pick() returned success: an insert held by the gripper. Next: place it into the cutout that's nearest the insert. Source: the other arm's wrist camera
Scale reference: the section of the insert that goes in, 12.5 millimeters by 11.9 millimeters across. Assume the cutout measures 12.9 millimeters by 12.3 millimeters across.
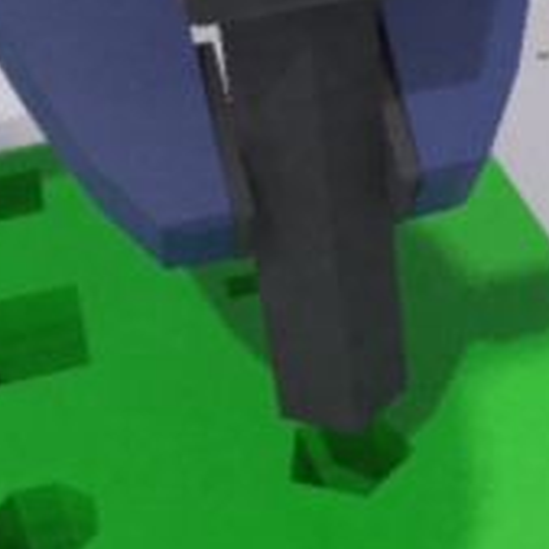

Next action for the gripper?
It's lined up and straight, so guide it straight in.
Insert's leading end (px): (340, 396)
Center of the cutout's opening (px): (348, 451)
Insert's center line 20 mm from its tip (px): (317, 221)
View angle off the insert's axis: 49.7 degrees
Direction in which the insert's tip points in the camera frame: [0.02, 0.80, 0.60]
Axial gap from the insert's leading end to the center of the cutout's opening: 7.3 mm
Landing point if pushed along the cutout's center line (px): (347, 452)
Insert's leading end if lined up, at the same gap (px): (340, 395)
